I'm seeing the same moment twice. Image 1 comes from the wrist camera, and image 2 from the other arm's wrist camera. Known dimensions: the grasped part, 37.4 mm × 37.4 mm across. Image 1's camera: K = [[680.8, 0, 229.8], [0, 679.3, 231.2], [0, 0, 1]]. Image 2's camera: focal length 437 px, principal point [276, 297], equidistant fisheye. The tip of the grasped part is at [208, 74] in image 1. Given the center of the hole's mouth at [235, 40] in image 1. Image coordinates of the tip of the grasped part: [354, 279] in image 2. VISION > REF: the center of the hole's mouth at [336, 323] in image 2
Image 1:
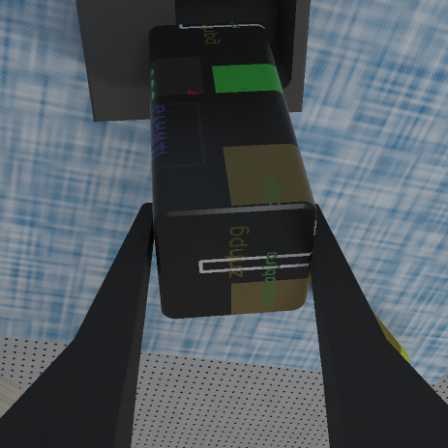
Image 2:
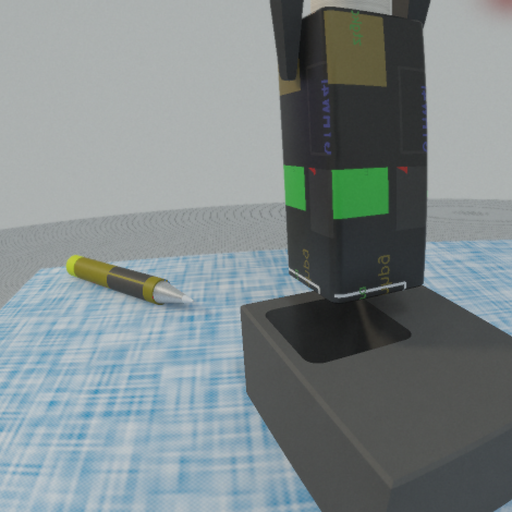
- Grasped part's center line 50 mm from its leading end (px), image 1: [221, 167]
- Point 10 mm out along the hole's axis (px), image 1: [239, 52]
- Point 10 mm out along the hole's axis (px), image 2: [337, 297]
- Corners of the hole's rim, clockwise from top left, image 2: [261, 311], [354, 292], [417, 336], [310, 366]
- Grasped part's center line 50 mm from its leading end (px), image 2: [352, 137]
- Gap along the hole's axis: 12.5 mm
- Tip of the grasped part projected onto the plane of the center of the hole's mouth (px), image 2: [352, 310]
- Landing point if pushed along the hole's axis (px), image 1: [205, 57]
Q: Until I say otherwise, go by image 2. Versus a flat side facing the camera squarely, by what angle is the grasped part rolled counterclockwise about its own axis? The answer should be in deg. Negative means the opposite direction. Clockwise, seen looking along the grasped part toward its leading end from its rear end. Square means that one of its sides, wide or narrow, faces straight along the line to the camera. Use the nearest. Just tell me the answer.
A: +32
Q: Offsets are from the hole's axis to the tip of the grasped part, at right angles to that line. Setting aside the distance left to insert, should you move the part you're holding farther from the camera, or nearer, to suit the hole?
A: Nearer
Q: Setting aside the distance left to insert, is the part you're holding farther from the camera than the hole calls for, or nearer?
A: Farther
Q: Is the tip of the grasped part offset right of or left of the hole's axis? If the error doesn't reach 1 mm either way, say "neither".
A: Right
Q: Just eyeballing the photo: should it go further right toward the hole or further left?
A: It should go further left.
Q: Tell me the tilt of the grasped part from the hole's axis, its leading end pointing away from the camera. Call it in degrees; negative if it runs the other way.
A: -3
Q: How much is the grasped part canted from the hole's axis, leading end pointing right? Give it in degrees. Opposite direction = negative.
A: +2
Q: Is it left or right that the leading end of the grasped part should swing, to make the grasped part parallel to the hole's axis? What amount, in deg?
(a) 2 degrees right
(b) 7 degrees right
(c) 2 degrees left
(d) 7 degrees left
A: c
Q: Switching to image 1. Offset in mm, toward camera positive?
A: -4.2 mm
